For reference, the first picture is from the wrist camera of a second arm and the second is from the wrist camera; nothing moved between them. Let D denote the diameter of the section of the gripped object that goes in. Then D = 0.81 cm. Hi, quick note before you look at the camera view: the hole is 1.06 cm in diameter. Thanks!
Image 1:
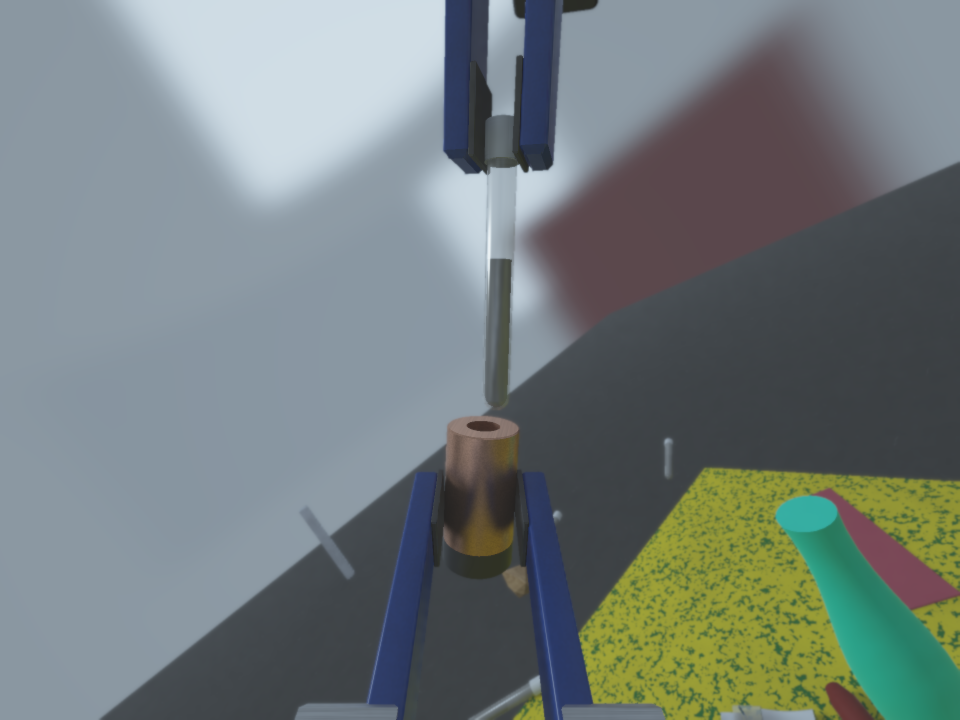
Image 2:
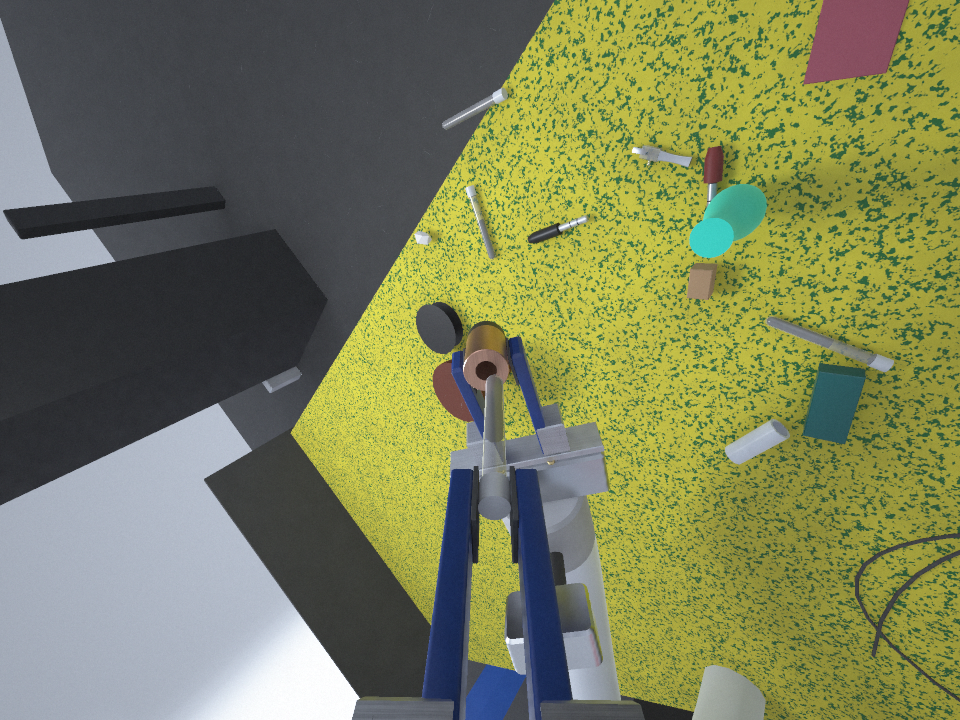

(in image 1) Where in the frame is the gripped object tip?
(495, 409)
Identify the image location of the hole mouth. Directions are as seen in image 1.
(483, 425)
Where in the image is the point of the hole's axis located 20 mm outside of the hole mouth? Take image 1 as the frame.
(486, 362)
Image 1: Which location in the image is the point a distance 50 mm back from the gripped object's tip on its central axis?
(500, 237)
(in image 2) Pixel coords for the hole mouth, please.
(486, 370)
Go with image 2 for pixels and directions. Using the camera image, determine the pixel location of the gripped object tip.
(494, 379)
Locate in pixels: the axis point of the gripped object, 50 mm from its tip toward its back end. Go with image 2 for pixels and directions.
(494, 445)
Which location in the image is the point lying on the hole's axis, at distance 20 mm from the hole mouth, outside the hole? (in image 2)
(486, 390)
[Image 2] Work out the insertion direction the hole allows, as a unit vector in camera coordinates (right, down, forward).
[0.02, -0.40, 0.92]
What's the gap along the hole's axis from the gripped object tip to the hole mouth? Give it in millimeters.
6.2 mm
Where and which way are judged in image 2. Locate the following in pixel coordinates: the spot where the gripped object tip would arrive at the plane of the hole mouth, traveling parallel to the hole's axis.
(494, 373)
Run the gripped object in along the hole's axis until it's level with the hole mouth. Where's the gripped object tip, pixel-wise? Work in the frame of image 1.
(494, 429)
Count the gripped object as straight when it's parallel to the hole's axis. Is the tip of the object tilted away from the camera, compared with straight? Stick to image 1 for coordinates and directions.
Yes
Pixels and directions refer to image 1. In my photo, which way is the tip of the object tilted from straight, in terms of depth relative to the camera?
Away from the camera
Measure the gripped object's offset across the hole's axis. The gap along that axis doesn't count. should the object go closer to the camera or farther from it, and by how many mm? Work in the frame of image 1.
farther from the camera, 2.4 mm
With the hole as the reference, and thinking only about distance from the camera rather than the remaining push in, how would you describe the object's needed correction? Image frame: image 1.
Further from the camera
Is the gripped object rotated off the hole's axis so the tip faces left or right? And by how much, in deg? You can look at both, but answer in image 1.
right, 1°
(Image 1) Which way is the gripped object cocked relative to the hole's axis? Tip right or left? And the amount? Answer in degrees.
right, 1°
